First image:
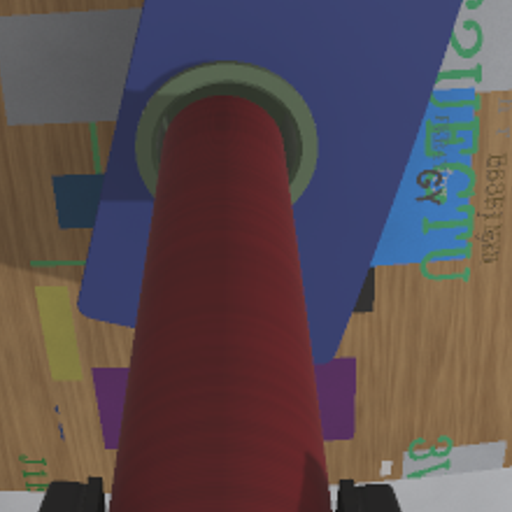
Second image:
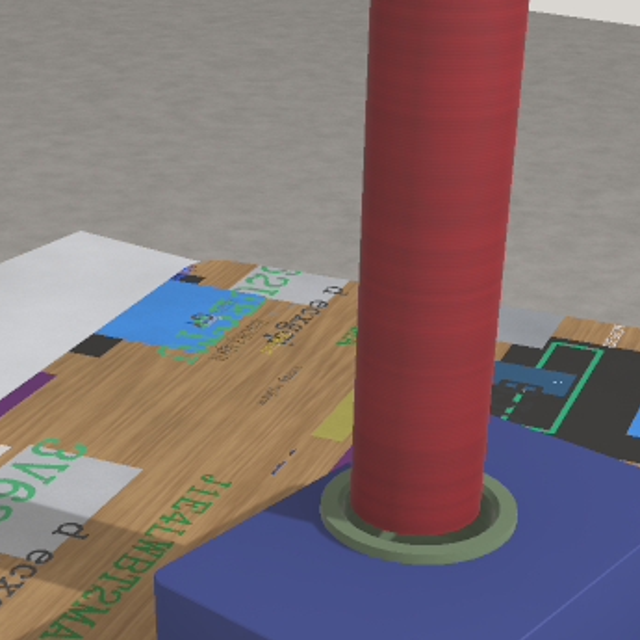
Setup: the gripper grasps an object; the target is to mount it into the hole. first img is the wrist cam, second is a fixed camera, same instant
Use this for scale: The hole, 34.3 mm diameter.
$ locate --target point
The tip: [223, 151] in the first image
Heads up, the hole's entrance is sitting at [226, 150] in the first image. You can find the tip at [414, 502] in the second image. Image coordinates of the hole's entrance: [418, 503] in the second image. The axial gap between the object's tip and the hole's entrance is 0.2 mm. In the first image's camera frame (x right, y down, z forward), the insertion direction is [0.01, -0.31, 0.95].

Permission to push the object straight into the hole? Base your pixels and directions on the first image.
Yes. It's lined up and straight, so slide it straight in.
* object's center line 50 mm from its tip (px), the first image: [222, 260]
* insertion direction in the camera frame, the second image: [-0.01, 0.84, 0.54]
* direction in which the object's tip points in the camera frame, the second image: [-0.02, 0.84, 0.54]
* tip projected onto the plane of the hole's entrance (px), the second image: [414, 502]
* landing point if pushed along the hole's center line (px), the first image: [223, 151]
